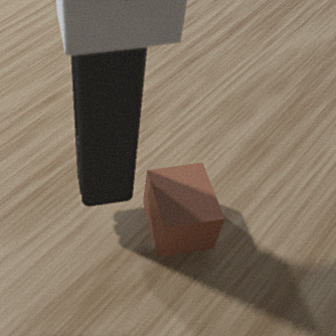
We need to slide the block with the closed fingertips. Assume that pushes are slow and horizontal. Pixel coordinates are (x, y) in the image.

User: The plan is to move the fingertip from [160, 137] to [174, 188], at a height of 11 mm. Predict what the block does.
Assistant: It slides along with almost no turn.
